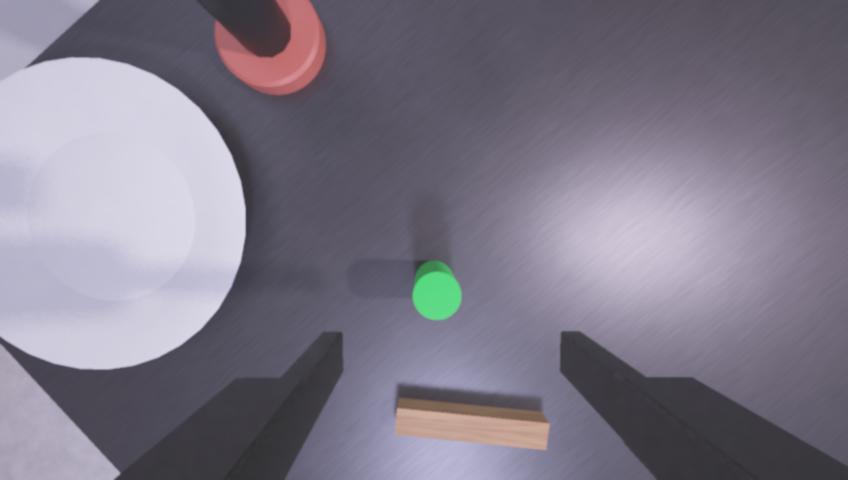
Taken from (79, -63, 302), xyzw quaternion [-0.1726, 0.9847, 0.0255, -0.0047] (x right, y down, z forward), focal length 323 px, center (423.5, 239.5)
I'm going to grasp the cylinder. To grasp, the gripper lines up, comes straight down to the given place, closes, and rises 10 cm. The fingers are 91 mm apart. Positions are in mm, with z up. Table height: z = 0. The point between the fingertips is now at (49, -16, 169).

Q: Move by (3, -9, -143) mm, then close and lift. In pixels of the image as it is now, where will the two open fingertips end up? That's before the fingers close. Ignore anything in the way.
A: (385, 275) and (490, 275)

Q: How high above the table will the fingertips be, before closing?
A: 26 mm

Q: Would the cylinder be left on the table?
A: No.

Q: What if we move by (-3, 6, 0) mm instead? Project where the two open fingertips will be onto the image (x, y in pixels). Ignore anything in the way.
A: (346, 367) and (562, 367)

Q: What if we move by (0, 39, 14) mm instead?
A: (300, 461) and (539, 460)
